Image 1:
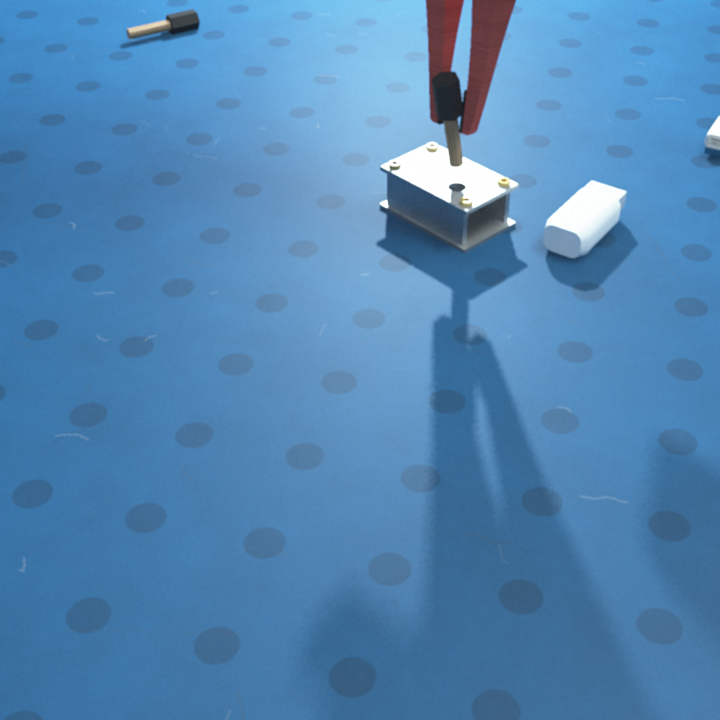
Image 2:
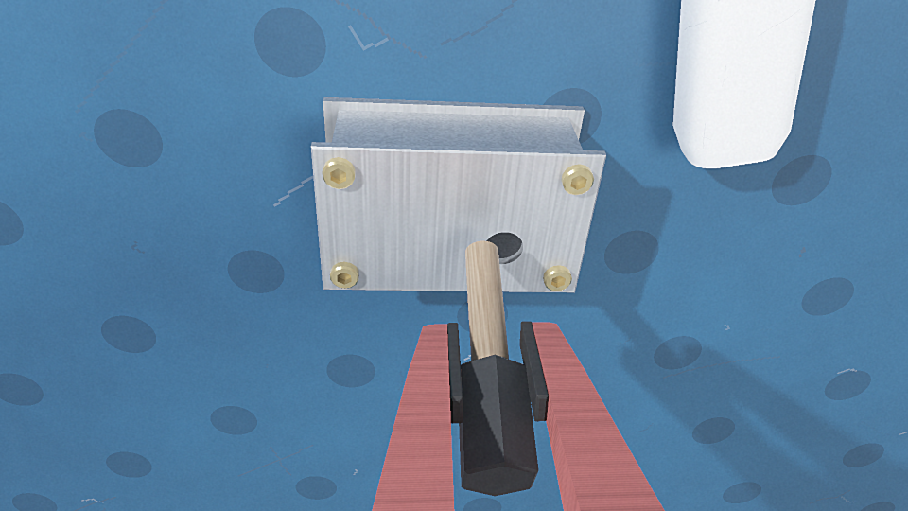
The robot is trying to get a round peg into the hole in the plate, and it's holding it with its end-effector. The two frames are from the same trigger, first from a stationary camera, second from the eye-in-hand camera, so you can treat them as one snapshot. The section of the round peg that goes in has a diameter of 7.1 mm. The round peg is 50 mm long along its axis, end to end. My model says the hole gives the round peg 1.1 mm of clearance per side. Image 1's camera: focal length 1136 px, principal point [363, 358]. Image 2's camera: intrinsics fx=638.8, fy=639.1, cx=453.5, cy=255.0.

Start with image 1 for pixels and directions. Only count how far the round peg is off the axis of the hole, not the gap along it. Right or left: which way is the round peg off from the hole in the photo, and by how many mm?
Left, 0.9 mm
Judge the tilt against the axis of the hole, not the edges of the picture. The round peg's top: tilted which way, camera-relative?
Toward the camera.
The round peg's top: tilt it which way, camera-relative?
Away from the camera.
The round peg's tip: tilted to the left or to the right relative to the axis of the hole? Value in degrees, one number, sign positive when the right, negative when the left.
8
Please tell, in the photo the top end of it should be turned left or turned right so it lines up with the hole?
right
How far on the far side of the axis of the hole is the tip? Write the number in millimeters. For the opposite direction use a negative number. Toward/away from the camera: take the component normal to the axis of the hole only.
8.3
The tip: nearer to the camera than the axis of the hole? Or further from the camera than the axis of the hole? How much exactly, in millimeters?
further, 8.3 mm
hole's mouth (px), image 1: [457, 187]
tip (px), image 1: [456, 163]
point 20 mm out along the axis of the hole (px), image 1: [458, 151]
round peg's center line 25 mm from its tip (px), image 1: [451, 122]
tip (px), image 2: [481, 252]
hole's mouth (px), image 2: [503, 248]
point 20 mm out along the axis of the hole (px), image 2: [513, 306]
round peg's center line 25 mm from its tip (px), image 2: [489, 351]
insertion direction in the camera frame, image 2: [-0.05, -0.61, 0.79]
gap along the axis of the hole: 8.9 mm
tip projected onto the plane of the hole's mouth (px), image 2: [478, 228]
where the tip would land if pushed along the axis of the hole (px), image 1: [455, 178]
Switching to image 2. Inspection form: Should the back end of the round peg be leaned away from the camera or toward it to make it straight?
The back end should be leaned 11° toward the camera.
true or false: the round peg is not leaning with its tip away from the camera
true
